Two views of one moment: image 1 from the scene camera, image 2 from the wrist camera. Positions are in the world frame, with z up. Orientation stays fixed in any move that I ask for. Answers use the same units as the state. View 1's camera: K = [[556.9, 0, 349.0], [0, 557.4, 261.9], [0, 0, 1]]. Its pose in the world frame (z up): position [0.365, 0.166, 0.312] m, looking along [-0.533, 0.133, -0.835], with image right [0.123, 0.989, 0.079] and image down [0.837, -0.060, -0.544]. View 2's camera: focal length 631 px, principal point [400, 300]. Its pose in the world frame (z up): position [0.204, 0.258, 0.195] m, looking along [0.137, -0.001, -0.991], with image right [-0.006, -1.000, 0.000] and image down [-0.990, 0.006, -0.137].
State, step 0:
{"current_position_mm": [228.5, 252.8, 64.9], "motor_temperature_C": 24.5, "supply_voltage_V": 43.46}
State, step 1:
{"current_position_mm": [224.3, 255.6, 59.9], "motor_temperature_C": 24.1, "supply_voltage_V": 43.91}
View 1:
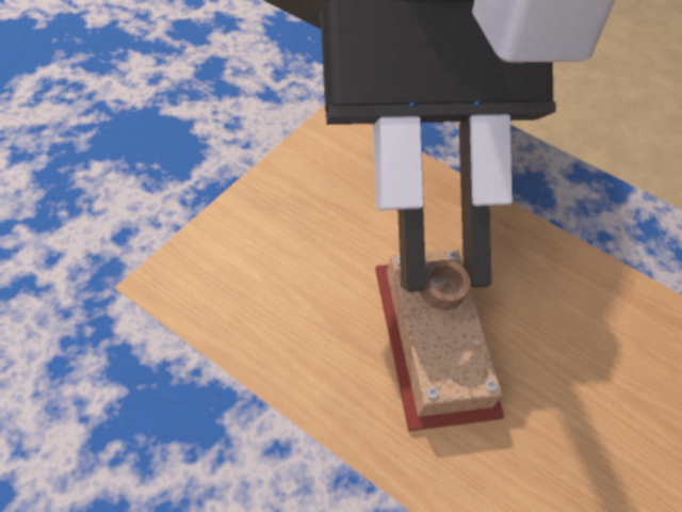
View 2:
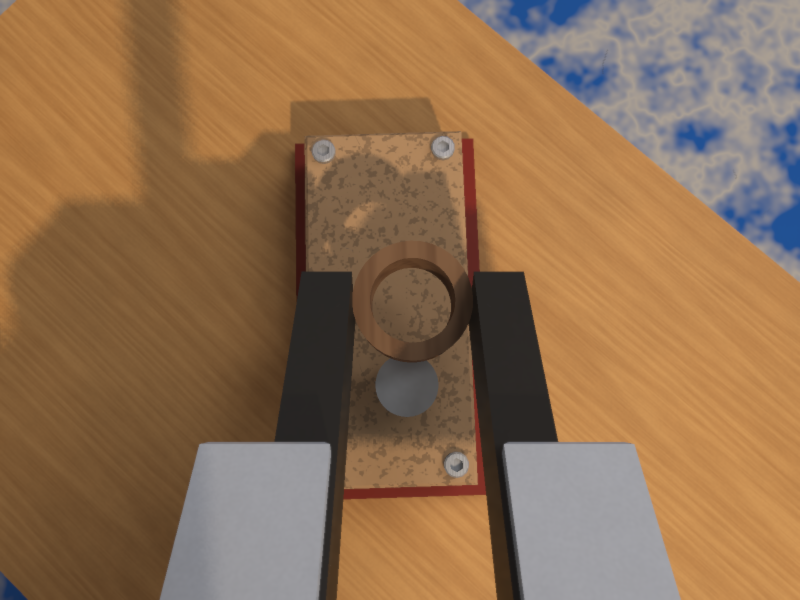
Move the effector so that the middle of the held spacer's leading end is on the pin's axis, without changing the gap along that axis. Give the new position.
[206.9, 256.7, 59.9]

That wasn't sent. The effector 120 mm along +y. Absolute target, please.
[224.3, 375.6, 59.9]
